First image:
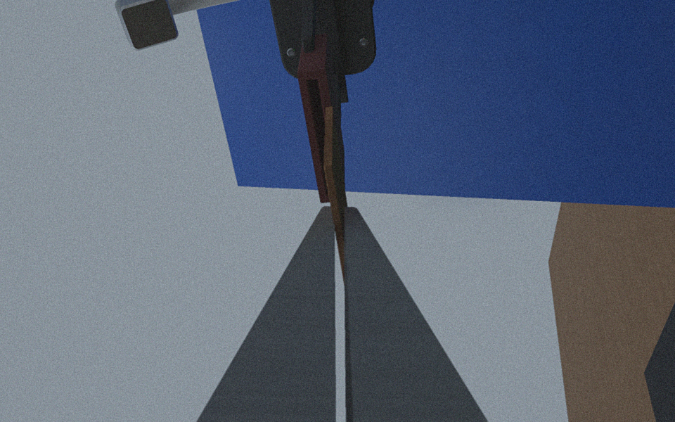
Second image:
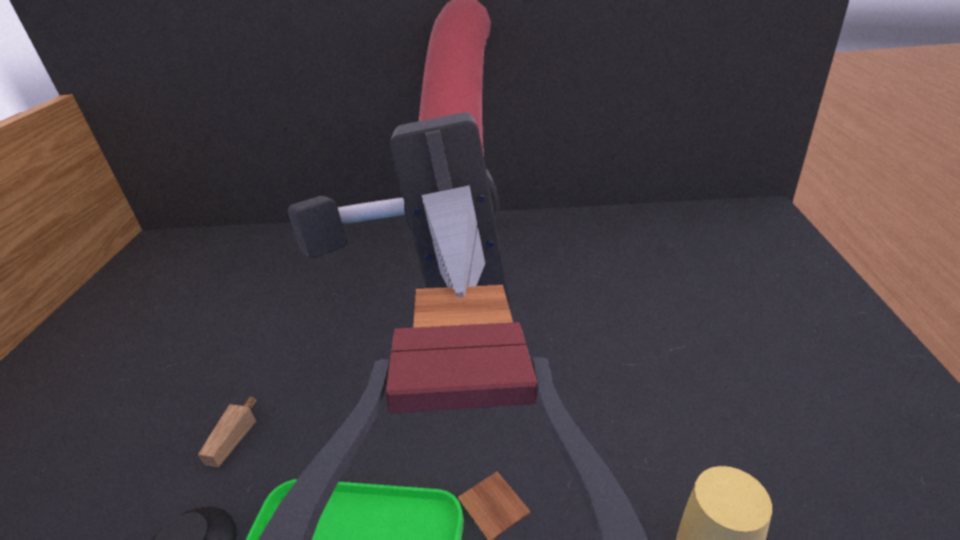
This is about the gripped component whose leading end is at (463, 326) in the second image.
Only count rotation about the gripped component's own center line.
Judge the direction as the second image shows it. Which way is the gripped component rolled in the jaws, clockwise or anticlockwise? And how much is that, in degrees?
clockwise, 10°
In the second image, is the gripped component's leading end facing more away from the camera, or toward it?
toward
